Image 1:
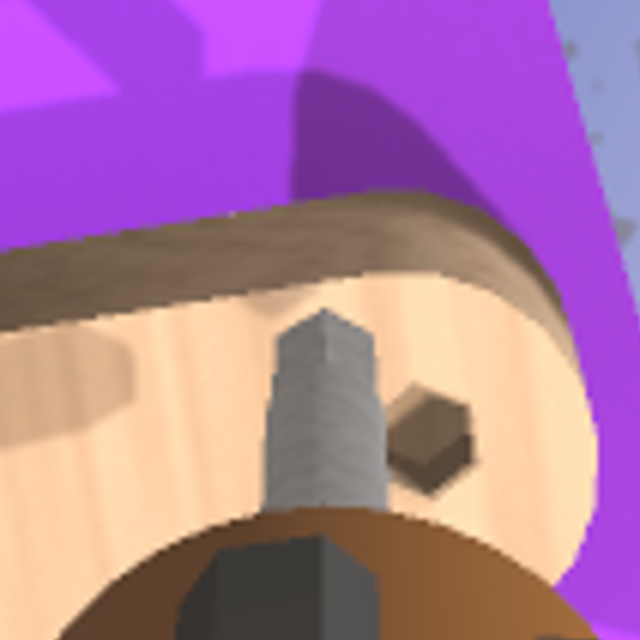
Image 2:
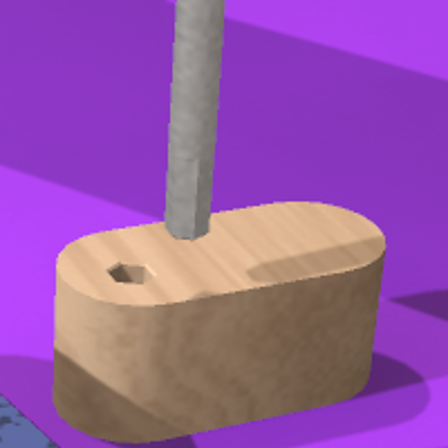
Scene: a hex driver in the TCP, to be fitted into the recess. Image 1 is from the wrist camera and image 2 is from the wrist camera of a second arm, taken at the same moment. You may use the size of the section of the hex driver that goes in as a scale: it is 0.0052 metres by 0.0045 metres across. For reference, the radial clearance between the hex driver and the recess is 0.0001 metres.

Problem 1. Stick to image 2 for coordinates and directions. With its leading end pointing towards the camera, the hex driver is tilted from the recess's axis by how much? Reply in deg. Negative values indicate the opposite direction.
0.8
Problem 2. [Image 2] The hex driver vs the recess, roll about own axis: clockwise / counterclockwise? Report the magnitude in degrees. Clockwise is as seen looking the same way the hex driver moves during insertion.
clockwise, 7.9°
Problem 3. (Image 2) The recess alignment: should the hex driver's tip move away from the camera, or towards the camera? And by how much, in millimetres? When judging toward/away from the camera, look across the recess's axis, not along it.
away, 4 mm
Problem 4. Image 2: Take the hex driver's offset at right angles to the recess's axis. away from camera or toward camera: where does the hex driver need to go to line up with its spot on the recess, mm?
away from camera, 4 mm
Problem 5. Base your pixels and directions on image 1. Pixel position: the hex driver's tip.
[324, 362]
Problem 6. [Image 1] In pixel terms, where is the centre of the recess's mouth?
[419, 443]
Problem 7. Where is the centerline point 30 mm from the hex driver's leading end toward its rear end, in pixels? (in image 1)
[325, 563]
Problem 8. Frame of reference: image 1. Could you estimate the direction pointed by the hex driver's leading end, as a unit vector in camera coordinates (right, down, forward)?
[0.05, -0.42, 0.90]
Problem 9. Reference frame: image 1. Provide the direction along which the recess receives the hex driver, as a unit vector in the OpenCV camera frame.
[0.05, -0.41, 0.91]
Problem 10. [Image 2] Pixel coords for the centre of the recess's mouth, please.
[131, 272]
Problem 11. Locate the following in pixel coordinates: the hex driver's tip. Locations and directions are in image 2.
[186, 231]
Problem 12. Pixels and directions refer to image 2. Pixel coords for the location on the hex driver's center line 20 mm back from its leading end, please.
[197, 63]
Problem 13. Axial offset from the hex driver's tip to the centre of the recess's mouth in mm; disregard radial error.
8 mm
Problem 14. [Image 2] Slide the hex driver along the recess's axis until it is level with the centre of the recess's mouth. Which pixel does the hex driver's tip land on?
[182, 292]
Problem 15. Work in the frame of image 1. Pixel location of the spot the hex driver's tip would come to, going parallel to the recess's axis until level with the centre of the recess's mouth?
[324, 321]
